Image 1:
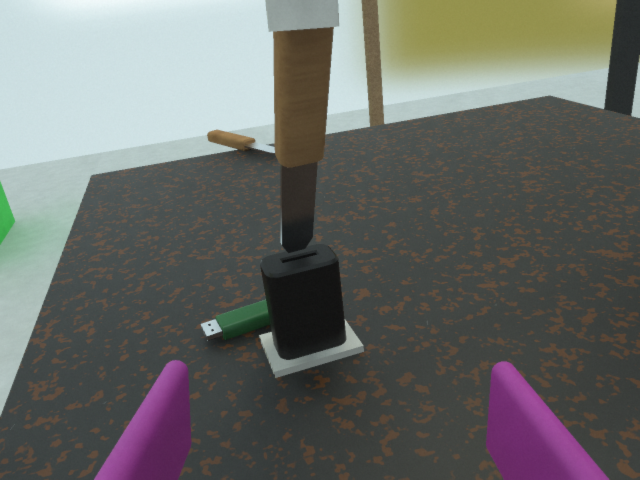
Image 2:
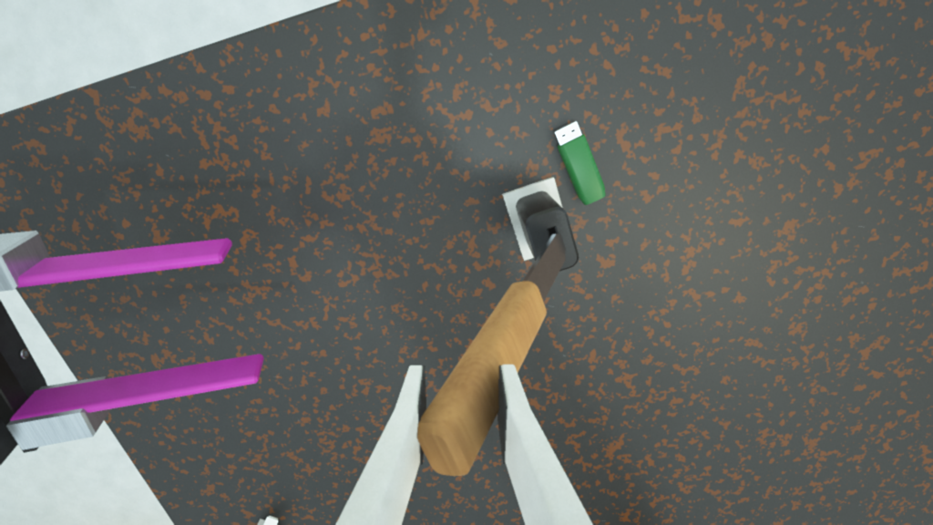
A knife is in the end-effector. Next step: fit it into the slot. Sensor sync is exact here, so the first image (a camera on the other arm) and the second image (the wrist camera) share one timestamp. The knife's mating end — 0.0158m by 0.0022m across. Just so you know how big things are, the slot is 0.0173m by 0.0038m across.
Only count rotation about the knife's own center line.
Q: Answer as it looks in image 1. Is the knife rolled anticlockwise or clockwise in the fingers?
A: anticlockwise
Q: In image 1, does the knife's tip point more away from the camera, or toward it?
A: away
